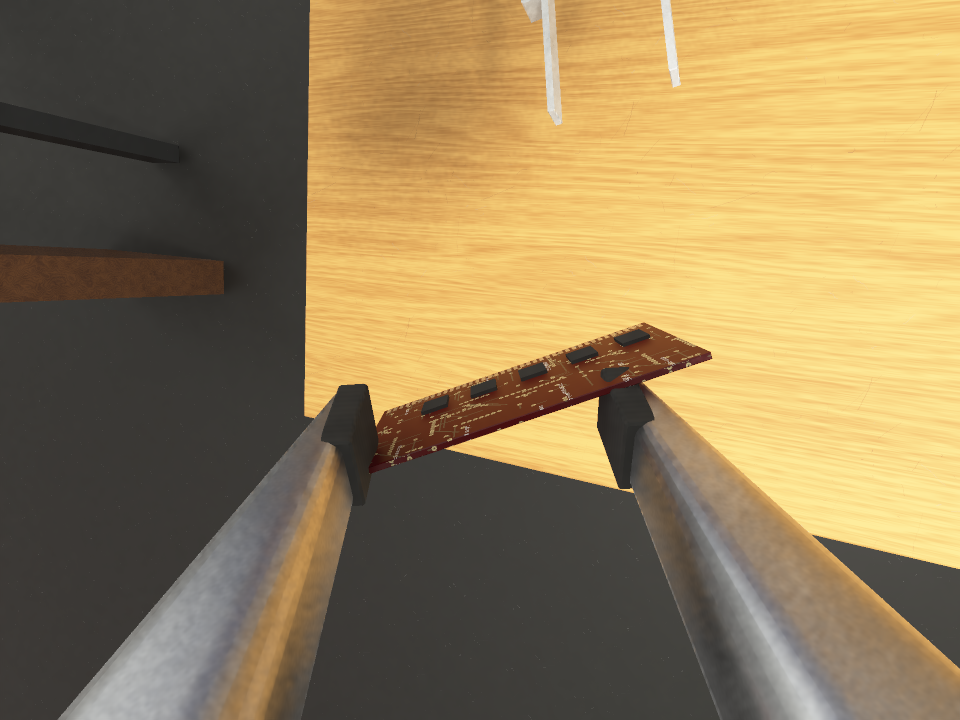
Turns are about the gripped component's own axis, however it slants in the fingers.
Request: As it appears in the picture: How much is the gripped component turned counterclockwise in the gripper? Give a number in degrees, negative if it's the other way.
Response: 16
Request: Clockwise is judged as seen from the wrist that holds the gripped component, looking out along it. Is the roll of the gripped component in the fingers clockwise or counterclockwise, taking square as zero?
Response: counterclockwise
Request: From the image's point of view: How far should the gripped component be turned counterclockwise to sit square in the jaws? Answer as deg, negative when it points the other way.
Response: -16
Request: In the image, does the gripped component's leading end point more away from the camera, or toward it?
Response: away
